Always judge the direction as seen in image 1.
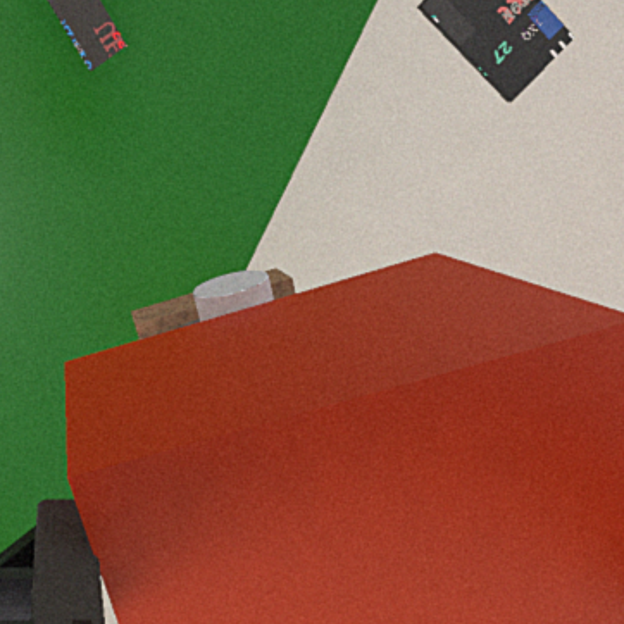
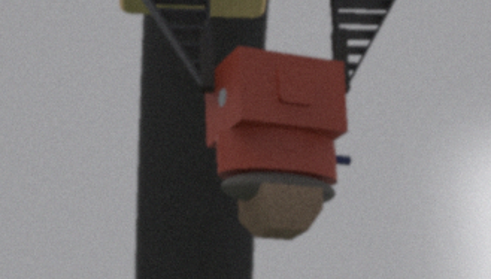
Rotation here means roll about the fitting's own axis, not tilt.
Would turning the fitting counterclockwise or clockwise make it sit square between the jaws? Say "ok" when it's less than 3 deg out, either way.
Clockwise
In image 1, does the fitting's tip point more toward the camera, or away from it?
Away
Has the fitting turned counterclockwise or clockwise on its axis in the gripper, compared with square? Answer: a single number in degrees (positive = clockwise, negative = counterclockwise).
-17
